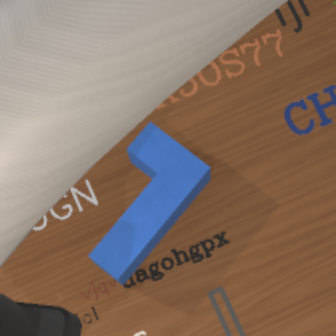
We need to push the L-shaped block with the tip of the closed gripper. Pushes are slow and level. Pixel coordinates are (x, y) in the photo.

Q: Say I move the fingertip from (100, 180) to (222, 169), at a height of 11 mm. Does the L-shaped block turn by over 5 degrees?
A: Yes.
